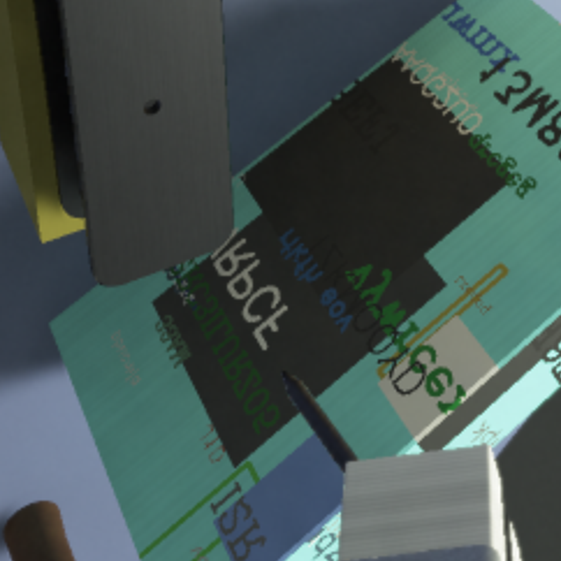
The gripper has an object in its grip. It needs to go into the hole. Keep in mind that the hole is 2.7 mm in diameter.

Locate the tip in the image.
(282, 370)
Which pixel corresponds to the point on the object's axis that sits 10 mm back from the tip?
(326, 432)
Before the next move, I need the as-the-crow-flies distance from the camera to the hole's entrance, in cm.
18.3 cm
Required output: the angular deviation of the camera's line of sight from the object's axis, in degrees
51
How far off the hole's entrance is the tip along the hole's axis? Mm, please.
53.0 mm
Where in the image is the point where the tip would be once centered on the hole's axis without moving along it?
(305, 357)
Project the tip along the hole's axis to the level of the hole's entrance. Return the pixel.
(133, 115)
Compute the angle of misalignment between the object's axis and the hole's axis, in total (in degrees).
4
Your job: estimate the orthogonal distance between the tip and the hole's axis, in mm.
2.9
